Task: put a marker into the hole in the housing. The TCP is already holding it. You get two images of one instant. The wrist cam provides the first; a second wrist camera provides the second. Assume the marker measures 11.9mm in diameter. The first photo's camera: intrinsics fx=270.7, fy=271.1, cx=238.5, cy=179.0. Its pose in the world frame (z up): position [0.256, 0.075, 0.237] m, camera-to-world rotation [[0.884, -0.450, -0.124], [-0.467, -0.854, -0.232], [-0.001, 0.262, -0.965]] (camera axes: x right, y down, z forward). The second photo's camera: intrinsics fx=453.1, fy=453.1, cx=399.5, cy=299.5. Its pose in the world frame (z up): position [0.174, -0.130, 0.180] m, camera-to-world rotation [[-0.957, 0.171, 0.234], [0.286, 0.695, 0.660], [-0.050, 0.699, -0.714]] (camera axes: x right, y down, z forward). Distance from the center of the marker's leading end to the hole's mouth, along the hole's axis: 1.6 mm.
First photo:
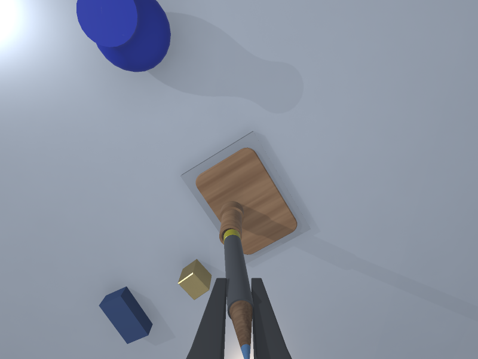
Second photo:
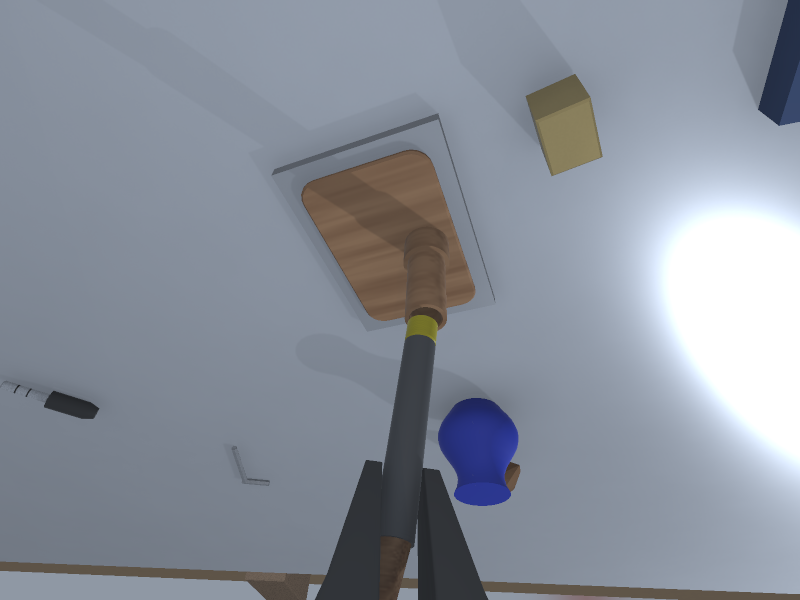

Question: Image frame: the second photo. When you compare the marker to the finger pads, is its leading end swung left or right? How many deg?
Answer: Right, 4°
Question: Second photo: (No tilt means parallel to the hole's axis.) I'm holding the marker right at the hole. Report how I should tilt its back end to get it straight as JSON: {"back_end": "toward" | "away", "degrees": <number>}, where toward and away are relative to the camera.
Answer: {"back_end": "toward", "degrees": 2}
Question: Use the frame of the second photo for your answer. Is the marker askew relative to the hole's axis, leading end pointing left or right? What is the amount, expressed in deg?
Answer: Right, 5°
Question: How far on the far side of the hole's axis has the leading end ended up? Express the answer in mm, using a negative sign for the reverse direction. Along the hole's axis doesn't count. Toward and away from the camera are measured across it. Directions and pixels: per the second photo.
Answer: 0.7
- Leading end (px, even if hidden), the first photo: (231, 236)
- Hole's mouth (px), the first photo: (230, 236)
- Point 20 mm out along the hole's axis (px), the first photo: (229, 250)
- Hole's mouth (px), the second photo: (425, 319)
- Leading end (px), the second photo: (422, 323)
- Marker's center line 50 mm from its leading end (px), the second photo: (406, 442)
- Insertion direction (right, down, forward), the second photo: [0.05, -0.70, 0.71]
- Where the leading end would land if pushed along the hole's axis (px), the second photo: (422, 320)
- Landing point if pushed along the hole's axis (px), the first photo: (231, 235)
